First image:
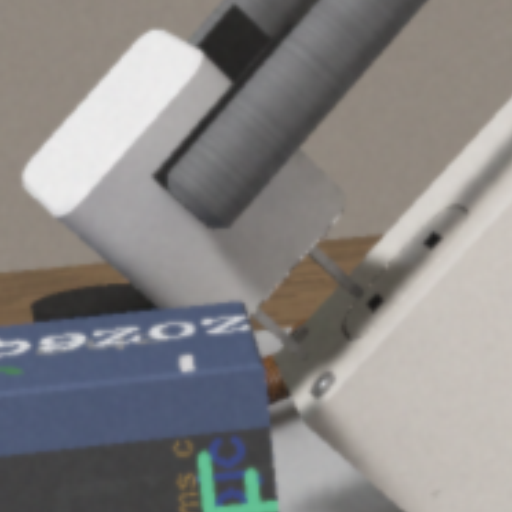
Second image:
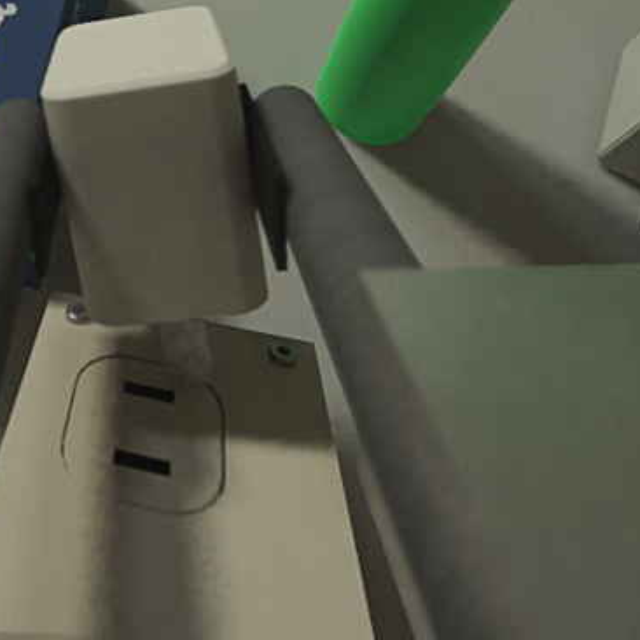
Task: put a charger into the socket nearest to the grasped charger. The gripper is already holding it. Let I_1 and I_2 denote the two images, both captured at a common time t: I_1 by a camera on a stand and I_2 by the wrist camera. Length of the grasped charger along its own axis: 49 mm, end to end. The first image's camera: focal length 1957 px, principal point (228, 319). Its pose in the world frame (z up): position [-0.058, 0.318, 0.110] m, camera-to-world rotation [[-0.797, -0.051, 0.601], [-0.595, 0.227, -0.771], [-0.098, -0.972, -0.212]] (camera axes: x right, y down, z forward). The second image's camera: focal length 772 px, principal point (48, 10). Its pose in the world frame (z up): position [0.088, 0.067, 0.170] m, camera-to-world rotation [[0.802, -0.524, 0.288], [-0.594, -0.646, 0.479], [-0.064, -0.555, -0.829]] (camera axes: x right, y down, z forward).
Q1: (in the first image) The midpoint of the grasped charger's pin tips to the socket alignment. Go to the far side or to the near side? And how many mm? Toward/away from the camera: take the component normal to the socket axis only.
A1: Near side, 5.8 mm
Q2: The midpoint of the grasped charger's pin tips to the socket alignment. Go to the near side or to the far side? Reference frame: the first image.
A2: Near side
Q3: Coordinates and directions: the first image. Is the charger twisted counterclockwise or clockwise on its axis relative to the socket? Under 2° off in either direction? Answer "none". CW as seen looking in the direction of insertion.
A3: Counterclockwise
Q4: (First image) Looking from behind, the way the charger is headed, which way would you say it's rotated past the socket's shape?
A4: Counterclockwise.
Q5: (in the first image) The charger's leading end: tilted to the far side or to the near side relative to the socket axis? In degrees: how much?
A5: Far side, 16.2°
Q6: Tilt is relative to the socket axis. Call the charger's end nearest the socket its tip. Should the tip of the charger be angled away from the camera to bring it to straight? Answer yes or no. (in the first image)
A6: no
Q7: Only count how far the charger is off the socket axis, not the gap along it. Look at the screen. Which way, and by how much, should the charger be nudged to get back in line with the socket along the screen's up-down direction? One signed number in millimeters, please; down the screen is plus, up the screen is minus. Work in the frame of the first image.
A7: -13.4 mm
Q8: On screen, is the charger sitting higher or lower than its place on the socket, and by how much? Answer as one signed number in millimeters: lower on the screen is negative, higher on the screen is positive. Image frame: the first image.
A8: -13.4 mm
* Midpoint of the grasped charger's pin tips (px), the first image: (327, 321)
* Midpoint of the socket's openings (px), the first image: (403, 271)
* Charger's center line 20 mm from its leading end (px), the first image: (241, 242)
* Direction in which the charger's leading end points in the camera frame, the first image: [0.66, 0.59, 0.47]
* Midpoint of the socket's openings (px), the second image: (145, 425)
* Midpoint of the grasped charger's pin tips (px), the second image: (189, 352)
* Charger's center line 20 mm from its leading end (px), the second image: (168, 235)
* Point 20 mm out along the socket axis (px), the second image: (164, 297)
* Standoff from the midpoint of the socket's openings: 2.2 mm
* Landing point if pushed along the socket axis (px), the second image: (187, 365)
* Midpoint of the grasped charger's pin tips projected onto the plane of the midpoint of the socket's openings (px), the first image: (337, 330)
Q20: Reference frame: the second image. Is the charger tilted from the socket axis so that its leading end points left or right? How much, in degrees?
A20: Right, 16.0°
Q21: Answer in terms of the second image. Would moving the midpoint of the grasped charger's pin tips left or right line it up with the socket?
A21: Left
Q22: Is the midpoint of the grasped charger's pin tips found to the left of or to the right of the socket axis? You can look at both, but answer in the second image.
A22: Right
